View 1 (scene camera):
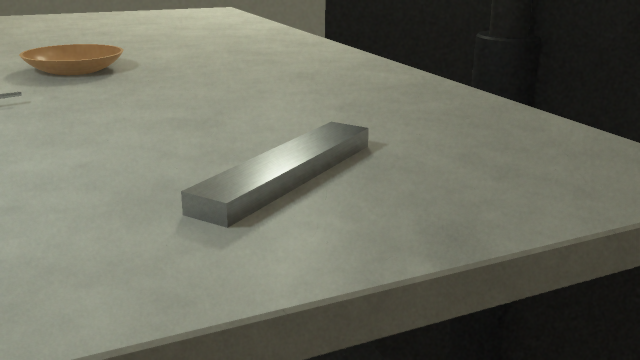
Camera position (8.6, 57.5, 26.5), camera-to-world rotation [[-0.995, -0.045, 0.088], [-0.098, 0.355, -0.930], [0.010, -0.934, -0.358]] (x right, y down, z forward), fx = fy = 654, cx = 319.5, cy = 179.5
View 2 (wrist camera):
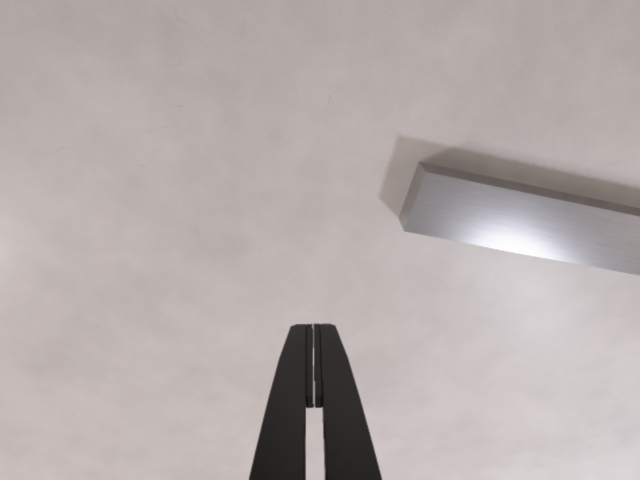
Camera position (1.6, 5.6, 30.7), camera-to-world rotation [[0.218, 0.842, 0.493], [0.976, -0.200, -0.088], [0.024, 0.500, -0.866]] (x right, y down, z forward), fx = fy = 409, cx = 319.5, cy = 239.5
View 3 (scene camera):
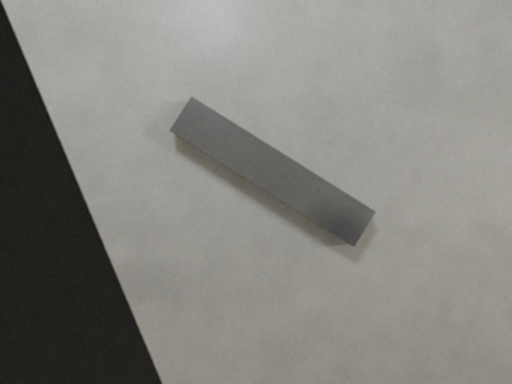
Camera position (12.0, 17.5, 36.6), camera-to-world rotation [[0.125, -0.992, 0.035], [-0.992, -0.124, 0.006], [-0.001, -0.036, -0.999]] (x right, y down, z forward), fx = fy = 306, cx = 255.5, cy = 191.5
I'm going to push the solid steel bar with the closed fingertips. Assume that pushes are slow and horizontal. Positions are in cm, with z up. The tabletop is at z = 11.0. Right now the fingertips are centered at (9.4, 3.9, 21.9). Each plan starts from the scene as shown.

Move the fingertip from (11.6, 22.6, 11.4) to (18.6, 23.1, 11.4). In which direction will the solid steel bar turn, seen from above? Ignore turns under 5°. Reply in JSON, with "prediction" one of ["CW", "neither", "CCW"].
{"prediction": "CW"}

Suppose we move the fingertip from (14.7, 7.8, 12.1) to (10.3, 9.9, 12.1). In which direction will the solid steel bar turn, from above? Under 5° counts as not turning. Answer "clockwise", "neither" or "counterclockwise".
clockwise
